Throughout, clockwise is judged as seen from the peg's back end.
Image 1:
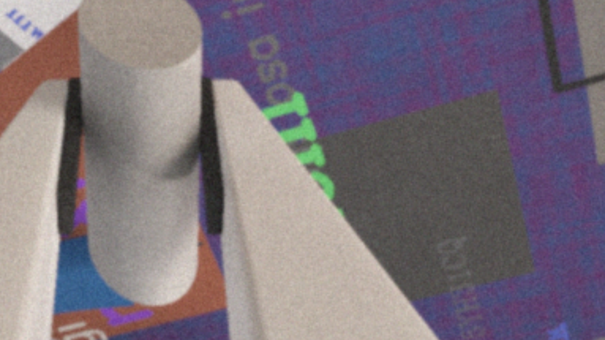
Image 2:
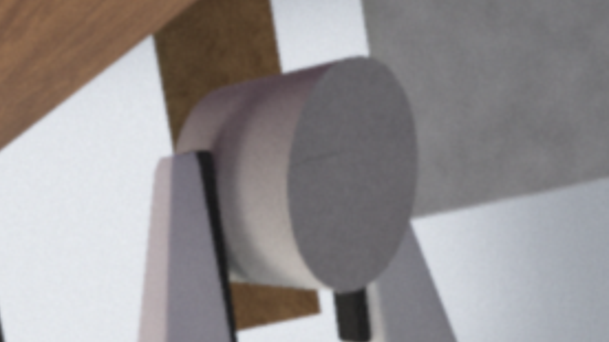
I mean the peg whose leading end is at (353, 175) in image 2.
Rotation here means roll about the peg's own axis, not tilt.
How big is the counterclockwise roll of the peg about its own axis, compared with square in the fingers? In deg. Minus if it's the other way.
13
